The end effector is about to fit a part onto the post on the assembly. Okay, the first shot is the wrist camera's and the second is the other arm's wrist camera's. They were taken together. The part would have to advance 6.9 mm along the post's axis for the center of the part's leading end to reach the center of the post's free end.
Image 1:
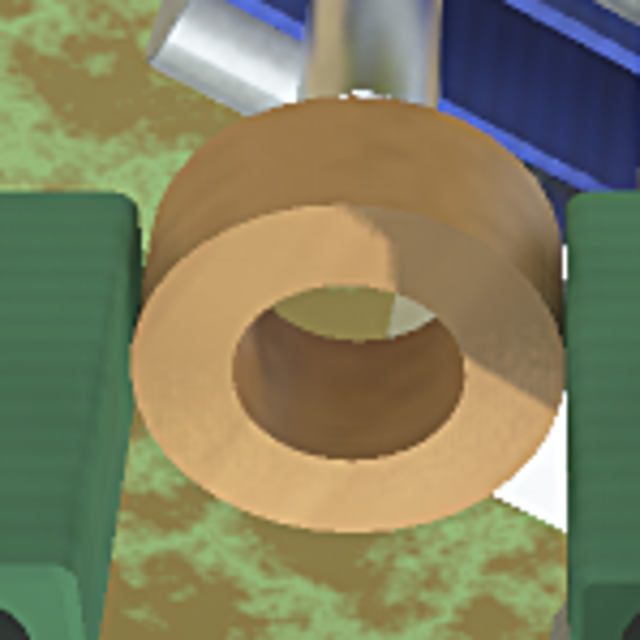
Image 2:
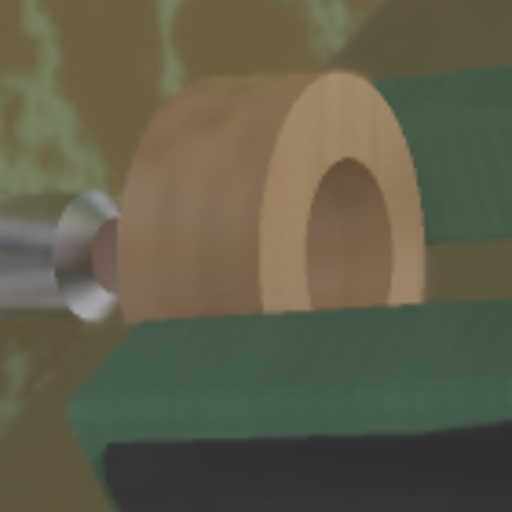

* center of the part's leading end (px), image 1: [356, 256]
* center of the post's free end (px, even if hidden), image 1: [362, 169]
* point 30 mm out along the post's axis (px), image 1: [331, 619]
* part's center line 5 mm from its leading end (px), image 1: [352, 325]
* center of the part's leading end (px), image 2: [220, 256]
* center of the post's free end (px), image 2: [116, 255]
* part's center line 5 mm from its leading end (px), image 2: [298, 256]
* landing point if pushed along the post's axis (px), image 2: [116, 257]
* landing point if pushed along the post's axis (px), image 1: [363, 168]
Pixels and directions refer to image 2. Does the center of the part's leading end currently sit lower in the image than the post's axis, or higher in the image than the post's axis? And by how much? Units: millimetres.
0.1 mm lower
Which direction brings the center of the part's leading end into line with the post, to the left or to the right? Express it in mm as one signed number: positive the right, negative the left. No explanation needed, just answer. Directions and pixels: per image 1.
0.0
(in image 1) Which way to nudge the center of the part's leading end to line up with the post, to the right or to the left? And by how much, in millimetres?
0.0 mm
